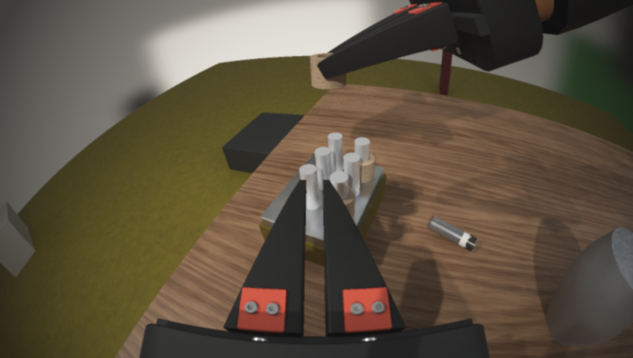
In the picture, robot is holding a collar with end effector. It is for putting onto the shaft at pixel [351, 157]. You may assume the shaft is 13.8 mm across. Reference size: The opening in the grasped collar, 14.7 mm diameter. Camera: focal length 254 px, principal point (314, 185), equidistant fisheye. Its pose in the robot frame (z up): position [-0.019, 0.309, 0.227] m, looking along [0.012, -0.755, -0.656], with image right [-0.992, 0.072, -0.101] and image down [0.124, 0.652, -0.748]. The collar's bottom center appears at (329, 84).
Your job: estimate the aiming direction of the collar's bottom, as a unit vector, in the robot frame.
[0.05, 0.02, -1.00]
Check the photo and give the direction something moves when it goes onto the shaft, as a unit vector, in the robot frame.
[0.00, 0.00, -1.00]
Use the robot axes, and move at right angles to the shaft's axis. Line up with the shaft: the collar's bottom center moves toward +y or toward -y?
+y
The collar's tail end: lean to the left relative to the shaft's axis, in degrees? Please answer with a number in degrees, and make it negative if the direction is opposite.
-3
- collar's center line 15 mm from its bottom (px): (328, 64)
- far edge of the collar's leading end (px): (329, 79)
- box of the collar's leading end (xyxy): [311, 79, 346, 89]
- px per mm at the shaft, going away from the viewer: 0.7
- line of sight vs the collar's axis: 73°
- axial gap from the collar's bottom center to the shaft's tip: 63.1 mm
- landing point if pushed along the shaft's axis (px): (334, 156)
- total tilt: 3°
